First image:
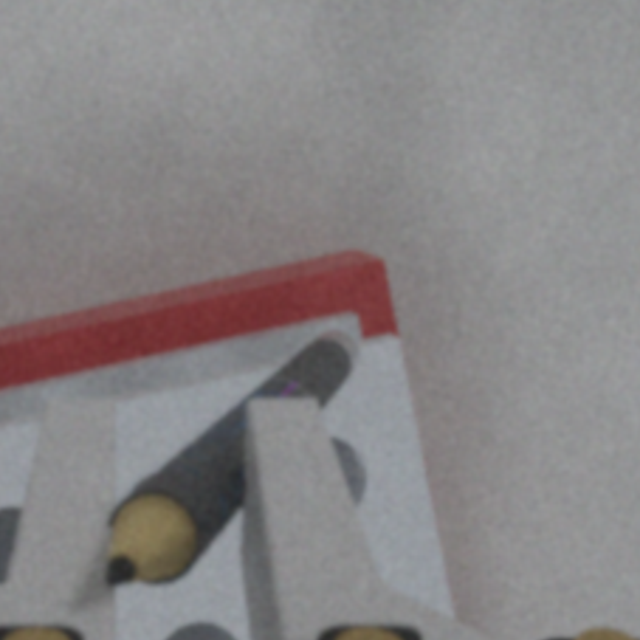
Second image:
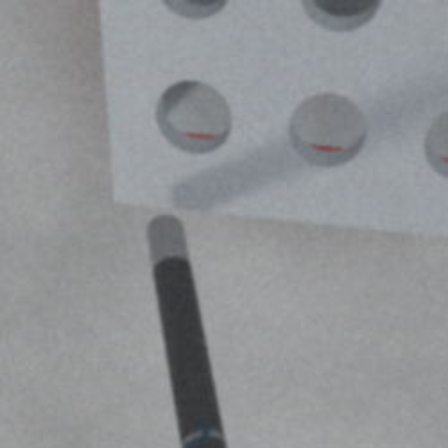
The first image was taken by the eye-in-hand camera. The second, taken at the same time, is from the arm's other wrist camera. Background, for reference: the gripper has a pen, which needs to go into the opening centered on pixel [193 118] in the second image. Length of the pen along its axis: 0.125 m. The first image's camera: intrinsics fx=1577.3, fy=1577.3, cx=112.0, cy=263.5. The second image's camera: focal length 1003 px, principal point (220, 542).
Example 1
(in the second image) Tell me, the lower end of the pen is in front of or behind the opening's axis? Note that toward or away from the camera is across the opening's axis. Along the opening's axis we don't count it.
Behind
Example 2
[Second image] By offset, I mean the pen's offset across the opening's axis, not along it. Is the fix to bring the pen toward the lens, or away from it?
Toward the lens, 19.2 mm.
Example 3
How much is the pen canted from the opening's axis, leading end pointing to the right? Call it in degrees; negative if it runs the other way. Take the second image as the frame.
-19
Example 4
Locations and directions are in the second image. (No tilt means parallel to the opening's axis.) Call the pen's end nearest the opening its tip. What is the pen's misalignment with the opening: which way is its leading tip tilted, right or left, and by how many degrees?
Left, 19 degrees
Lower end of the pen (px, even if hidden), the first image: (335, 354)
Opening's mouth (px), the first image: (321, 480)
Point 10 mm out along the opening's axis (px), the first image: (336, 496)
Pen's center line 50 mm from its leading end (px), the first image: (282, 407)
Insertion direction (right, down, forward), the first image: [-0.07, -0.09, 0.99]
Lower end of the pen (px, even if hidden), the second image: (164, 226)
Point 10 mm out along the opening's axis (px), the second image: (183, 148)
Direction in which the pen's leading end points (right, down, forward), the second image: [-0.15, -0.82, 0.55]
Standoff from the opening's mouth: 4.9 mm
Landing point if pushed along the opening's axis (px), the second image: (169, 211)
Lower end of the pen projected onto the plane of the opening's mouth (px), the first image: (328, 349)
